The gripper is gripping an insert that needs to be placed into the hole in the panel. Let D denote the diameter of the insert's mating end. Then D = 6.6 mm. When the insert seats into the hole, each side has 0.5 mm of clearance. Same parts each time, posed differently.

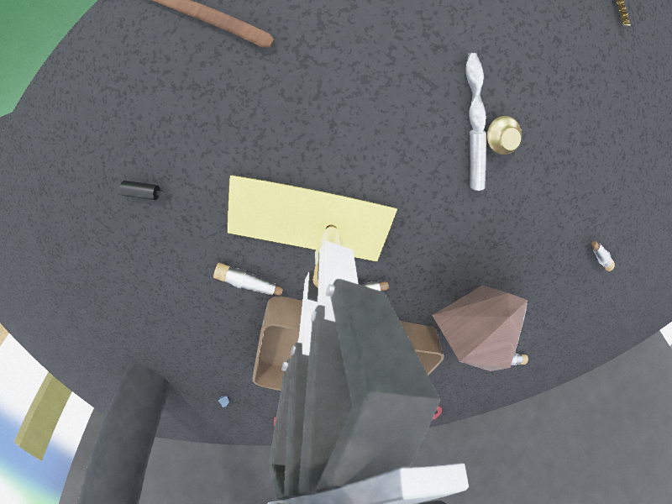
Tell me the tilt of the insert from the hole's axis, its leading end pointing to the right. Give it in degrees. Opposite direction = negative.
3

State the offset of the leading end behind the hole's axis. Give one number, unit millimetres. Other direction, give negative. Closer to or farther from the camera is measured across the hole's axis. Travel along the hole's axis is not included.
-1.8
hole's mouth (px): (331, 229)

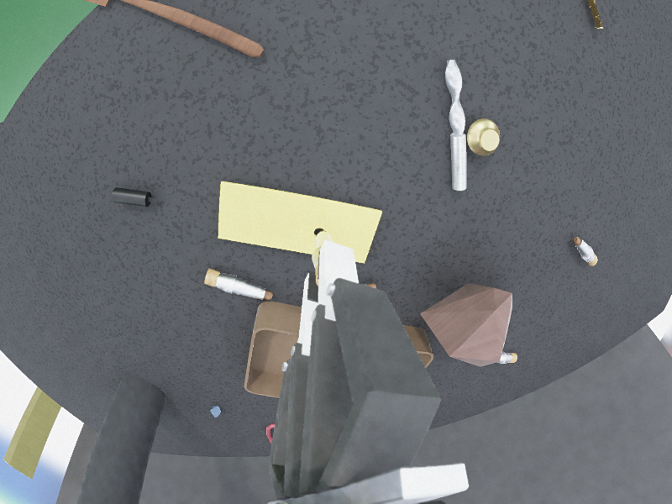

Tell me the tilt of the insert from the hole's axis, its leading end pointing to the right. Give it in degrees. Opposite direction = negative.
-2

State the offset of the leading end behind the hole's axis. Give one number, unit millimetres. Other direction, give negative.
-2.6
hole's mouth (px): (319, 233)

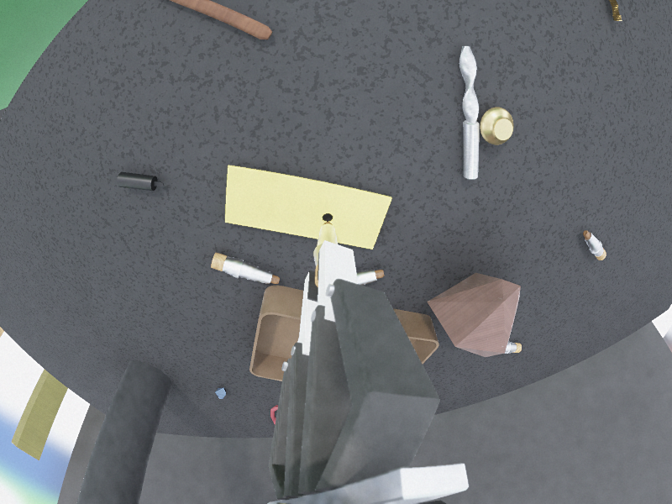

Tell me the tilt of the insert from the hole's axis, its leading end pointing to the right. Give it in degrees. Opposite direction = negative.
0

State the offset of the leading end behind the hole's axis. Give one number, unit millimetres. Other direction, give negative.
0.0
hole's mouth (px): (327, 218)

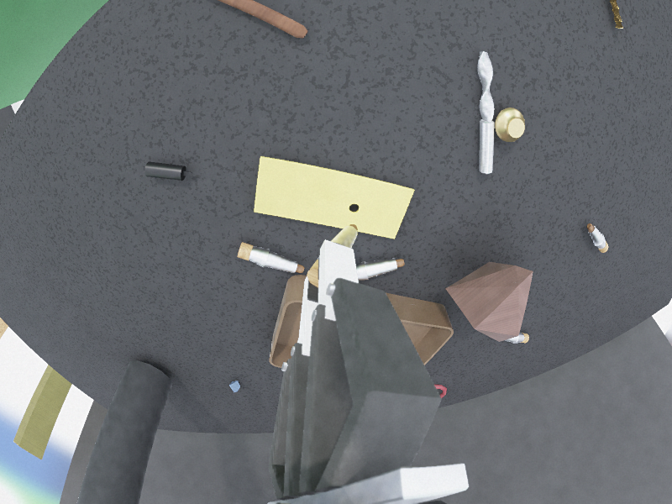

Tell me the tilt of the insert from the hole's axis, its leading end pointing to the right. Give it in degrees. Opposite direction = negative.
23

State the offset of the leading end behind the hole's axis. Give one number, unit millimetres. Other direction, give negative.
0.0
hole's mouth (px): (354, 208)

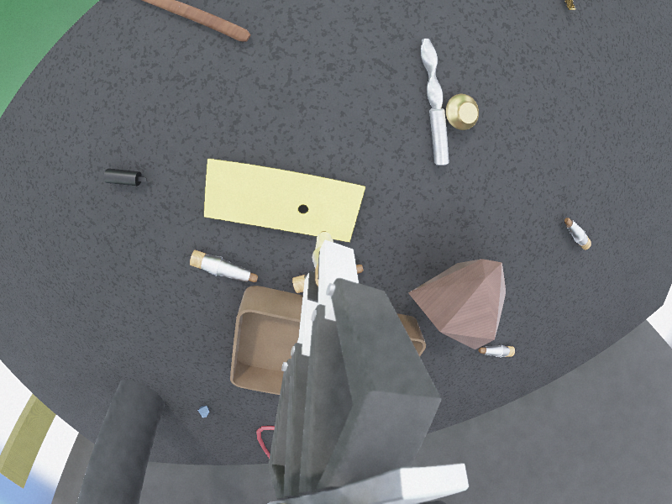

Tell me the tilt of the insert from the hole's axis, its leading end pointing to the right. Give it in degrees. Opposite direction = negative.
0

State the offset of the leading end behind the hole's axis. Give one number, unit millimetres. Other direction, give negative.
11.9
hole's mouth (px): (303, 209)

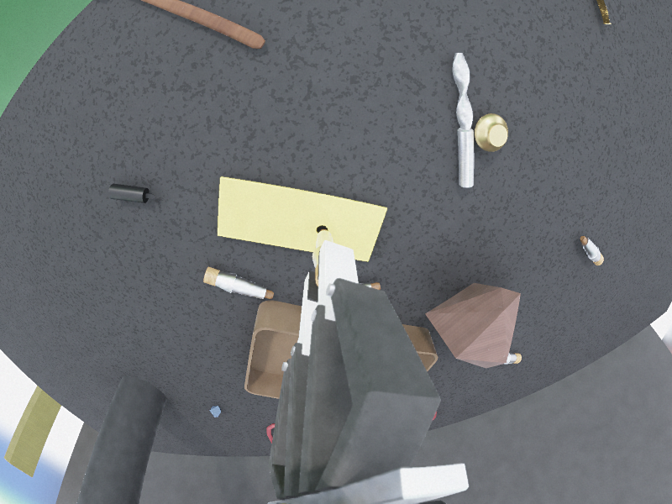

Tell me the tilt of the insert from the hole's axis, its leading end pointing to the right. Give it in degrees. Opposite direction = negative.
-1

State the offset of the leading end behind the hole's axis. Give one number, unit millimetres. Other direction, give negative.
1.0
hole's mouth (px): (322, 230)
